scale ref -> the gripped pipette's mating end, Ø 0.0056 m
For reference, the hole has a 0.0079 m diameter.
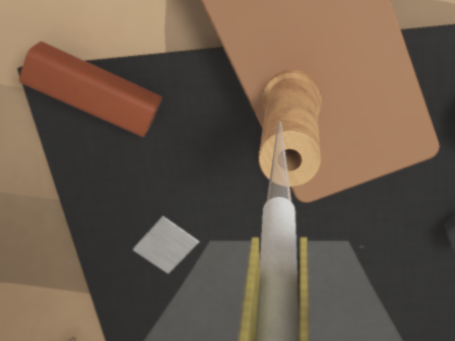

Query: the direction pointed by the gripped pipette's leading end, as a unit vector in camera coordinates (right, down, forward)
[-0.03, -0.44, 0.90]

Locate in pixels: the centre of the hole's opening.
(289, 160)

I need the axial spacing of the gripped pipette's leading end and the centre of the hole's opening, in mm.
11.4 mm

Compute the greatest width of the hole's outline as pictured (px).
24 px

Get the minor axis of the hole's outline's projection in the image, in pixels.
22 px

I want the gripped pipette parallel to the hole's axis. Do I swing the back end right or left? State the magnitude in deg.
Left, 1°

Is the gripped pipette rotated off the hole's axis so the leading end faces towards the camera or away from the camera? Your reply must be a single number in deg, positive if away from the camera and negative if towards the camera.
+2

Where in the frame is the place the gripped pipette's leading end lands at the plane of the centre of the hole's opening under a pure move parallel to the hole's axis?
(280, 109)

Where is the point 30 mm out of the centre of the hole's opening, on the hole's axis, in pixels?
(288, 206)

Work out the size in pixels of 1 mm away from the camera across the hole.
2.8

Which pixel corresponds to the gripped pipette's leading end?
(279, 123)

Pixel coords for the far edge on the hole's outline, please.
(289, 171)

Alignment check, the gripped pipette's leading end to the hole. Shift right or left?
Right

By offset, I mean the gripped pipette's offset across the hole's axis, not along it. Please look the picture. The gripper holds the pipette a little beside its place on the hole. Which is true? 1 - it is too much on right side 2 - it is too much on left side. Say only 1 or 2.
2

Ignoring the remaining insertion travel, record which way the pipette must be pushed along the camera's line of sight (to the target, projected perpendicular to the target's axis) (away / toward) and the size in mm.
Away, 17.0 mm

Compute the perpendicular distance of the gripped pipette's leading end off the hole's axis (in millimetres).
17.4 mm
